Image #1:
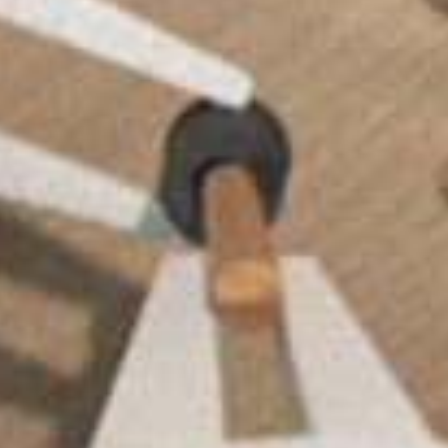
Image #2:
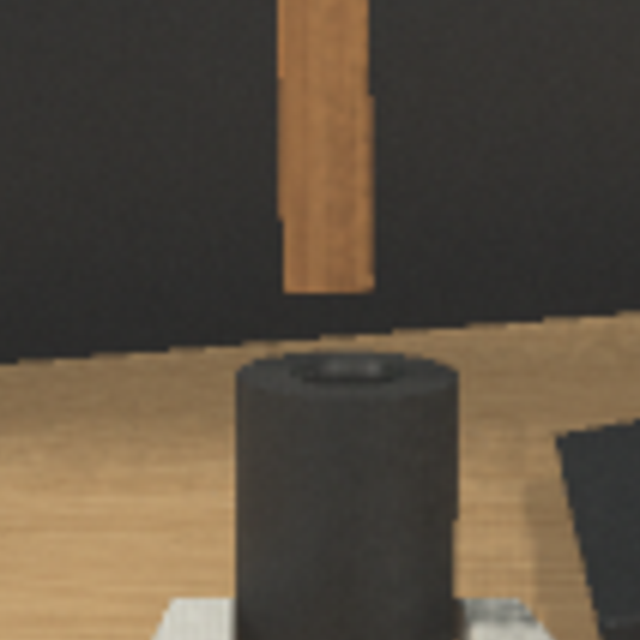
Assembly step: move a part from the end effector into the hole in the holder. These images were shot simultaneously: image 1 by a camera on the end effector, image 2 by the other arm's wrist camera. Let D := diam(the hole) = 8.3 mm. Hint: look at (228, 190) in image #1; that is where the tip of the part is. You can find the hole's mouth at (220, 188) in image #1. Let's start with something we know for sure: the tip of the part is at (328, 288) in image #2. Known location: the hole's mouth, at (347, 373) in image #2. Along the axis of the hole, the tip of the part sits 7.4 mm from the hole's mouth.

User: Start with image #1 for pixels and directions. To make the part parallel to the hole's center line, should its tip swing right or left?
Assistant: Right
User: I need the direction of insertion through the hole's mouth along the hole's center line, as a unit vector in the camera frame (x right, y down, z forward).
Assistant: [0.06, -0.07, 1.00]
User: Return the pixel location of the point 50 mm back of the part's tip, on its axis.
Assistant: (246, 281)
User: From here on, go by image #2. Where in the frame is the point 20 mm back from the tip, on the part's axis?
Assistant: (324, 58)
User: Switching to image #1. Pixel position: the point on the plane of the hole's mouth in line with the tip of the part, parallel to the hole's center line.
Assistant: (230, 180)
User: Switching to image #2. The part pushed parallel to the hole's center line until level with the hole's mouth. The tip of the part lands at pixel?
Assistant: (327, 371)
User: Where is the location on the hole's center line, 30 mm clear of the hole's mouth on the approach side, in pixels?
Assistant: (350, 28)
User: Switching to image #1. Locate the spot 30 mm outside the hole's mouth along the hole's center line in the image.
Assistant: (212, 234)
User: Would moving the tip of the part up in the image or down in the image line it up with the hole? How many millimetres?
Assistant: Down, 1.3 mm
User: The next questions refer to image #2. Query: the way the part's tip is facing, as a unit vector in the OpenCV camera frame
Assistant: [0.02, 1.00, 0.10]
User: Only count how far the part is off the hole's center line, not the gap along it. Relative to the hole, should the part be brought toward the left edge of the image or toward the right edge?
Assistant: It should be brought toward the right edge.
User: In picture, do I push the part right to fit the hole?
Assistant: Yes
